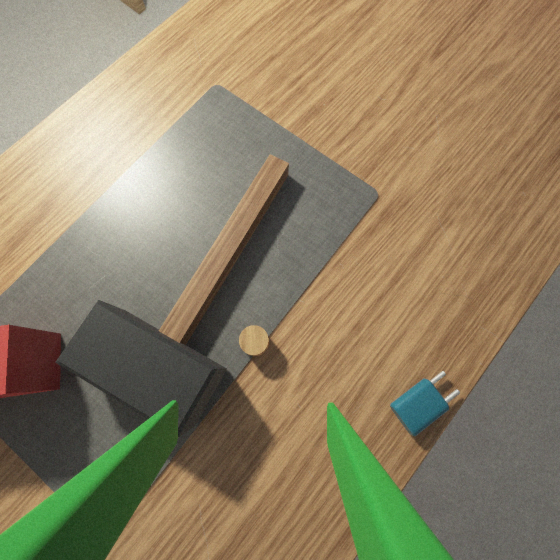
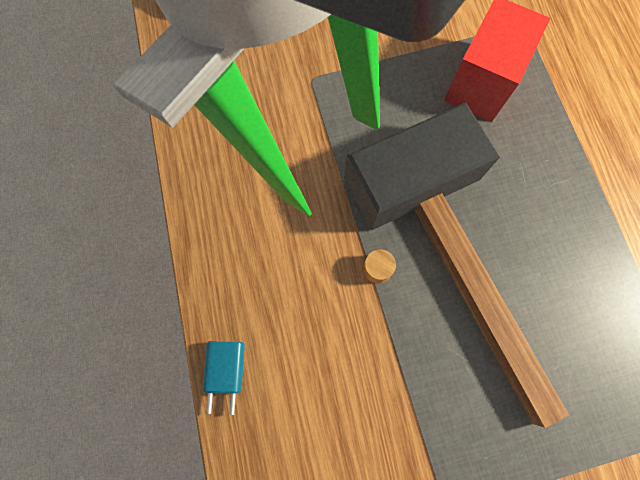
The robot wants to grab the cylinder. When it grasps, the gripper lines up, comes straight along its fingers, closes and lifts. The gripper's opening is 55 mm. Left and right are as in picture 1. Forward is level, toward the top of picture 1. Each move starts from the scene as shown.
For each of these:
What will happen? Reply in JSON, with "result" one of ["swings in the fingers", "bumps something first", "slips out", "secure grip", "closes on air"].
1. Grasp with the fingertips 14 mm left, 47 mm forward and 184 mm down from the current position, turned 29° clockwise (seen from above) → {"result": "secure grip"}
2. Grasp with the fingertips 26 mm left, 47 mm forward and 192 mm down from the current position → {"result": "bumps something first"}
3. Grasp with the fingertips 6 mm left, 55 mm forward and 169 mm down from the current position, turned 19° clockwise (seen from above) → {"result": "closes on air"}
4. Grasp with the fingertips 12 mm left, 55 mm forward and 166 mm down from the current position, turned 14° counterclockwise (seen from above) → {"result": "closes on air"}
